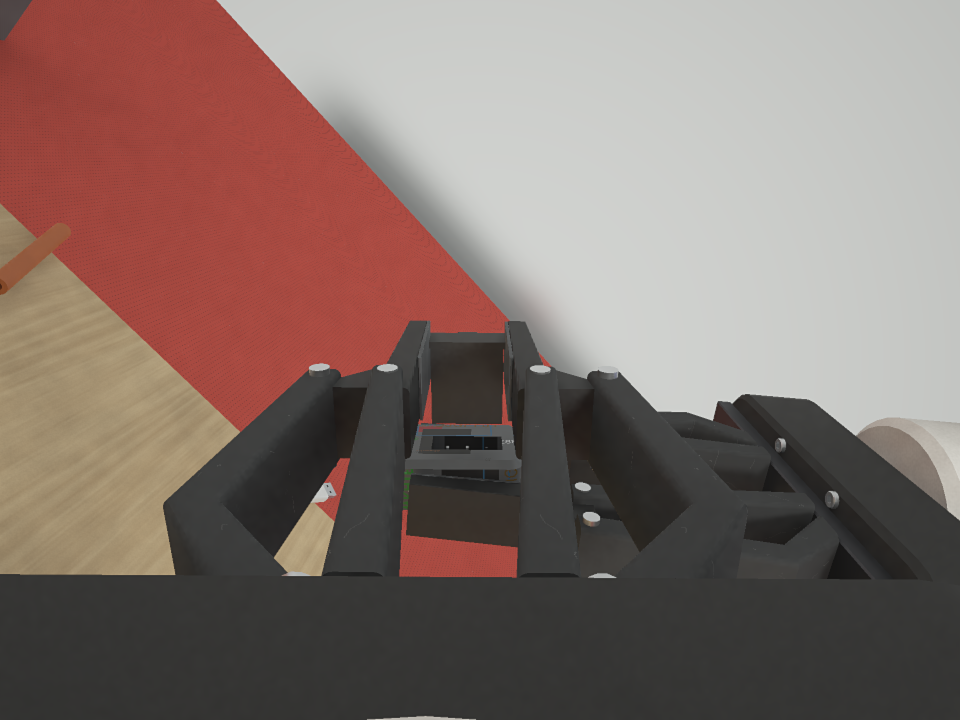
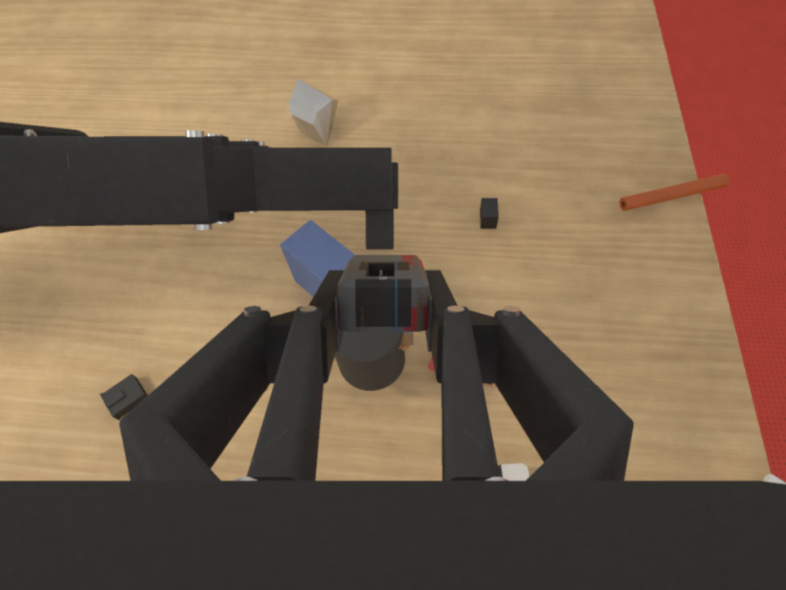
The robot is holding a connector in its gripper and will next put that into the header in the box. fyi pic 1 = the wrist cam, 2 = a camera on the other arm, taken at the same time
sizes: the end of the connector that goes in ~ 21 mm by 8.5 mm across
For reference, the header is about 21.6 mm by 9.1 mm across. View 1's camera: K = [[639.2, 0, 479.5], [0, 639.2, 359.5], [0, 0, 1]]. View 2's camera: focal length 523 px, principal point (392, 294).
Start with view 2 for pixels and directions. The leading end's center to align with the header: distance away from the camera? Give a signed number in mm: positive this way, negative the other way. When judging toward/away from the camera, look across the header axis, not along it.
0.0
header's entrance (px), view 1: (467, 442)
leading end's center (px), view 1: (467, 418)
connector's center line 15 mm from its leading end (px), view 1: (467, 372)
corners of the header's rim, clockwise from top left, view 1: (433, 435), (501, 436), (502, 449), (431, 449)
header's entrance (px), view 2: (380, 269)
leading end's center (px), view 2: (380, 244)
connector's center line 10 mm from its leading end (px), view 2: (380, 213)
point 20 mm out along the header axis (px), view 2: (380, 208)
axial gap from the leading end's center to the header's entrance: 8.4 mm
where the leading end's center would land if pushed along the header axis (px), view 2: (380, 269)
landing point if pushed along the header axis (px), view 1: (467, 442)

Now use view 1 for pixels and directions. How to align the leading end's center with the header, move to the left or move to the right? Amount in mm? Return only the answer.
0.0 mm
